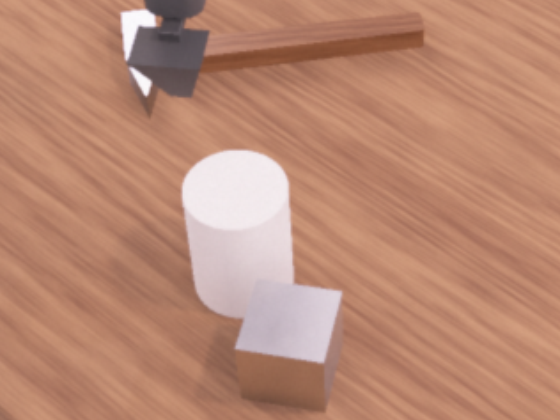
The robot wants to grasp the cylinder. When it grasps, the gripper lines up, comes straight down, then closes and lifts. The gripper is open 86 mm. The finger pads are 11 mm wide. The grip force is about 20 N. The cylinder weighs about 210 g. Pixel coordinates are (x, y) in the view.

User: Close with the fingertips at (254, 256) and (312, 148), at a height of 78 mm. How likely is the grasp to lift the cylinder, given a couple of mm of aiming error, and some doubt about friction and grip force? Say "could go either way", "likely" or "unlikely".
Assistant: unlikely
